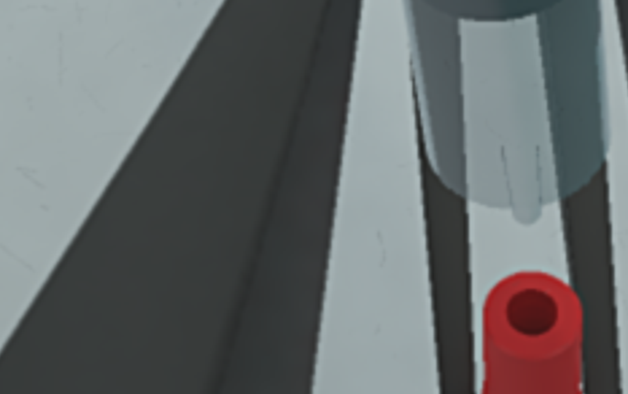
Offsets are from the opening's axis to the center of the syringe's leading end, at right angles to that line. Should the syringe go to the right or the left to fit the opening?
It should go to the right.
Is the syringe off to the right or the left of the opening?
It's off to the left.
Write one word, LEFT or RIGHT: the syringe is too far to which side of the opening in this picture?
LEFT
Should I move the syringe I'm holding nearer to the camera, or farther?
I should move it nearer.
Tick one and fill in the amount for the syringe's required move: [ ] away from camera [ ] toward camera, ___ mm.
Toward camera, 1 mm
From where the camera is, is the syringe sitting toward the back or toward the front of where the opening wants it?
back
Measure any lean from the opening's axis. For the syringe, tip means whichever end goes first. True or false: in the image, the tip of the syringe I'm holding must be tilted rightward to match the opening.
False
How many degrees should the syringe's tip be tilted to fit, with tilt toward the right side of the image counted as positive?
-5°
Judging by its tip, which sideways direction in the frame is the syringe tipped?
Right
